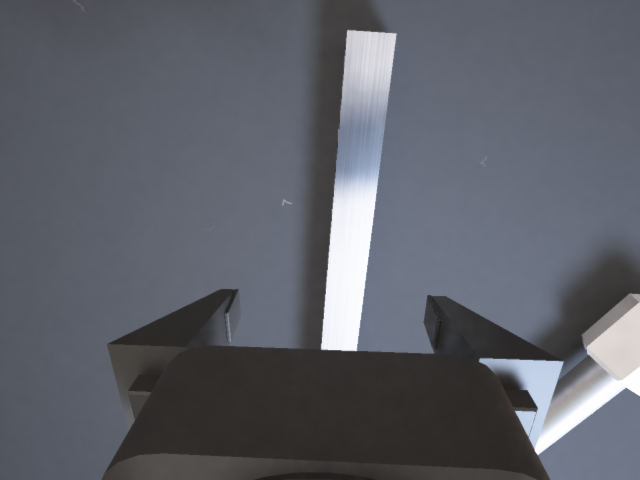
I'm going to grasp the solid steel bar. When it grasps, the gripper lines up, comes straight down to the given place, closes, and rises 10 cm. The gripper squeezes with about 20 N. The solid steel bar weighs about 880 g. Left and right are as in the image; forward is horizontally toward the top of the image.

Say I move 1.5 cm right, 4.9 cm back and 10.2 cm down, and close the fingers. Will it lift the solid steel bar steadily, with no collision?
Yes

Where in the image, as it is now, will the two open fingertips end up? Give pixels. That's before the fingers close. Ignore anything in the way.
(307, 280) and (407, 283)

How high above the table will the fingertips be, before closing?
0.2 cm
